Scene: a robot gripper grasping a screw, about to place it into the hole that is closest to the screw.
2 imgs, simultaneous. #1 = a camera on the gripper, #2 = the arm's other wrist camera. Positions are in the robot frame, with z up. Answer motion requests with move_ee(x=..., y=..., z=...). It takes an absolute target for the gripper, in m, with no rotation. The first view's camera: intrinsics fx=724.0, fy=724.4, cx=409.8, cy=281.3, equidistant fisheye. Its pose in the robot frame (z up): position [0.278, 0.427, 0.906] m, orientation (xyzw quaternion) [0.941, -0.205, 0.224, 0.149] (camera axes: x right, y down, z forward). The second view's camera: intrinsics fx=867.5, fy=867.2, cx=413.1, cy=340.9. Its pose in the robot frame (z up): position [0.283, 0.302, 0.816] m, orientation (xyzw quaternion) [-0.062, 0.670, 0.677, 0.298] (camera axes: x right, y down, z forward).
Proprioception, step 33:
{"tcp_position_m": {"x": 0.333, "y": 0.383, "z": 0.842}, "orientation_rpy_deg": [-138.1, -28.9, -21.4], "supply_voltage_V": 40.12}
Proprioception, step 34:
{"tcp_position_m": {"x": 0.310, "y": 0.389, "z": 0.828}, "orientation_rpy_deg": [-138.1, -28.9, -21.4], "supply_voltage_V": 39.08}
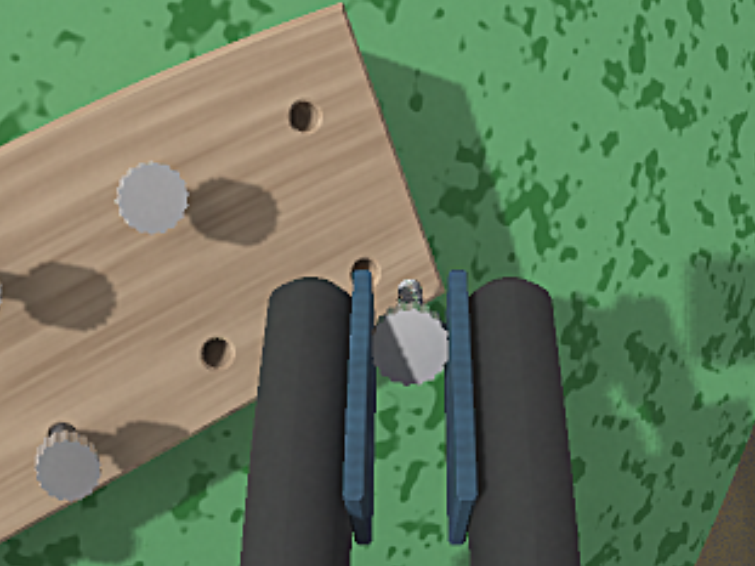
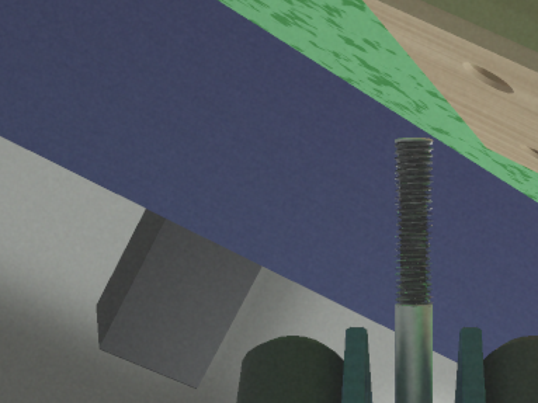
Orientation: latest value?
[-138.1, -28.9, -21.4]

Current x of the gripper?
0.310 m

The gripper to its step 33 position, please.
move_ee(x=0.333, y=0.383, z=0.842)

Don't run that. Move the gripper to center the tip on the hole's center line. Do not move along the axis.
move_ee(x=0.307, y=0.392, z=0.828)
